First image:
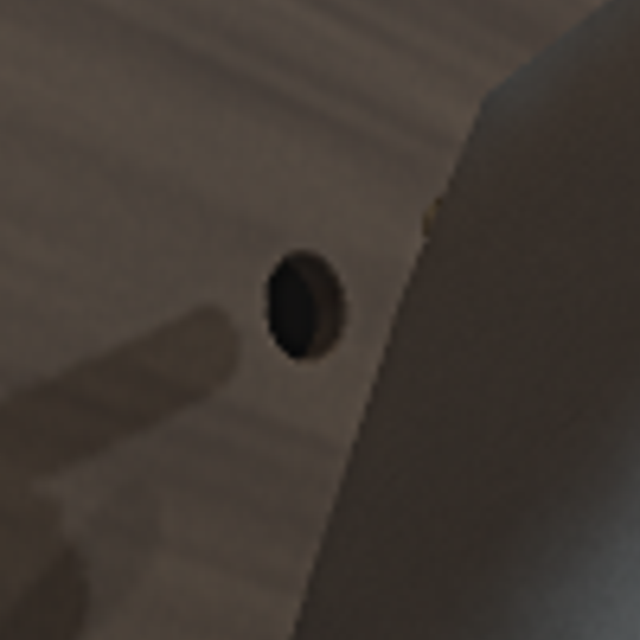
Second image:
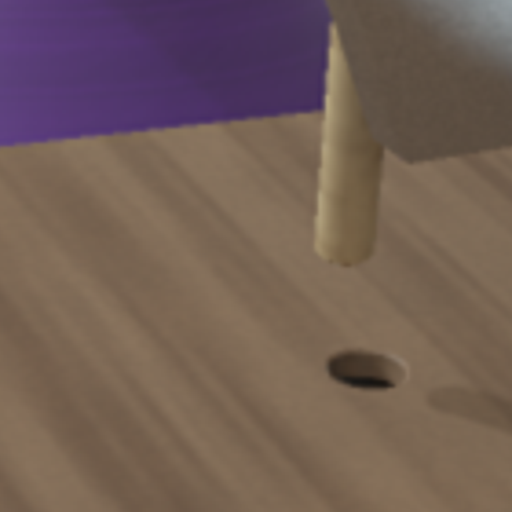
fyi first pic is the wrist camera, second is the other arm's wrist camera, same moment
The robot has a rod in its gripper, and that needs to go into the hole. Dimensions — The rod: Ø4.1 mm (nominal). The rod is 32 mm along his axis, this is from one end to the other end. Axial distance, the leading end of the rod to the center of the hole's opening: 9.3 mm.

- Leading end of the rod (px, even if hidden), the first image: (448, 237)
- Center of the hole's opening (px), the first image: (306, 307)
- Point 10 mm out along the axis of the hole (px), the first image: (447, 279)
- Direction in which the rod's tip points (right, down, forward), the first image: [-0.70, 0.38, 0.60]
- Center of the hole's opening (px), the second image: (367, 368)
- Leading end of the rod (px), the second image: (344, 252)
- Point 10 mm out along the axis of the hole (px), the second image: (380, 241)
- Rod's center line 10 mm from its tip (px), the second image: (354, 132)
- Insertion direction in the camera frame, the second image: [-0.11, 0.91, 0.41]
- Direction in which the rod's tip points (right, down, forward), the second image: [-0.10, 0.82, 0.56]
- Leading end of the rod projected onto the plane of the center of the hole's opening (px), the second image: (333, 371)
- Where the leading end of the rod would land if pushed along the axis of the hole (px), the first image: (319, 264)

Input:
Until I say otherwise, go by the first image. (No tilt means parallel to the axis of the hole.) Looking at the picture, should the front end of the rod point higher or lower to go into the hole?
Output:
higher

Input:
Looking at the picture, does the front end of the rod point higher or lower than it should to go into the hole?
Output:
lower

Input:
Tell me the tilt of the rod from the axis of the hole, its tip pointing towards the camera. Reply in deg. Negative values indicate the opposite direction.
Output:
-6

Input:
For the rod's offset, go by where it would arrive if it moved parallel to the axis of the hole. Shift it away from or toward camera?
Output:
Toward

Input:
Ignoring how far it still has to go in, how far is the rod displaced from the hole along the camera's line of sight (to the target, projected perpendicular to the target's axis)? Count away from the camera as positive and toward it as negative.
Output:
+1.5 mm

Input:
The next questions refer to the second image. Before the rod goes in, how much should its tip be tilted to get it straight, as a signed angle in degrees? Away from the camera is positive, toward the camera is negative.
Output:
-10°

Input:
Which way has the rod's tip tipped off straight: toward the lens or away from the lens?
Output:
Away from the lens, by 10°.

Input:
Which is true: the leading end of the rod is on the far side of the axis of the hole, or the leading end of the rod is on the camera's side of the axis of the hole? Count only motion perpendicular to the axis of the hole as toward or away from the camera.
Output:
Camera's side

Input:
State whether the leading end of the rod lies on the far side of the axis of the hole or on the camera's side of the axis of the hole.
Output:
Camera's side
